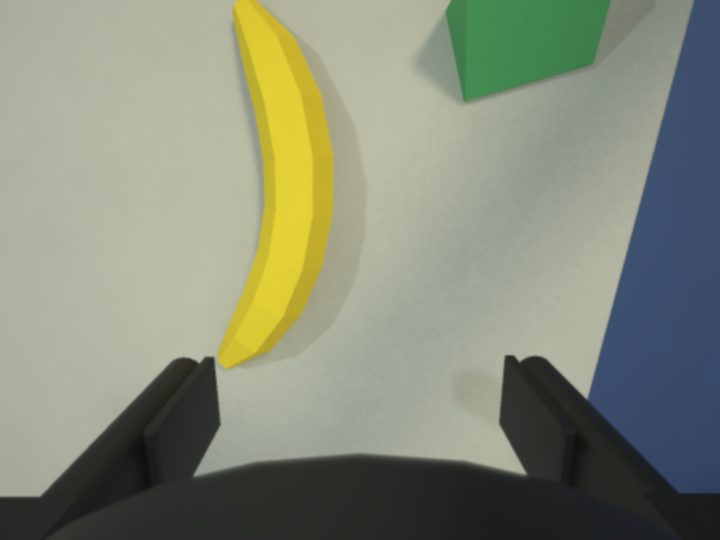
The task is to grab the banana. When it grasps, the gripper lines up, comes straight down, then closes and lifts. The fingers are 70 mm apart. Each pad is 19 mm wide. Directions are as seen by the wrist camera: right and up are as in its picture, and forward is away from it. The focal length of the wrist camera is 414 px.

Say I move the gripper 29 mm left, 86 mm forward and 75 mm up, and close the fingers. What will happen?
It's held firmly, and lifts cleanly.

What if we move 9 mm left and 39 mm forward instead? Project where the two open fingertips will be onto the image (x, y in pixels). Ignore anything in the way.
(230, 357) and (435, 356)

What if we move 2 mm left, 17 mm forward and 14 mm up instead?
(232, 326) and (475, 325)

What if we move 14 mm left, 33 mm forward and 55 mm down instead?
(210, 527) and (424, 526)

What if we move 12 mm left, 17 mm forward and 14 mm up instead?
(197, 324) and (439, 322)

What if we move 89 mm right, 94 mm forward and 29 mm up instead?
(472, 272) and (620, 271)

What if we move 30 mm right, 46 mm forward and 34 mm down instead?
(347, 448) and (542, 447)

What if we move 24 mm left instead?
(121, 390) and (404, 389)
